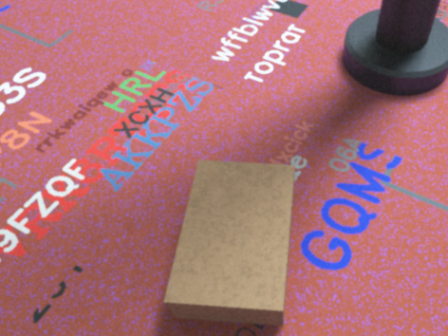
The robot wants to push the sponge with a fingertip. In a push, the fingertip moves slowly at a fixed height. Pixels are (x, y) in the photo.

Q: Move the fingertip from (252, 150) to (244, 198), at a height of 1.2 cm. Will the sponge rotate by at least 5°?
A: No.
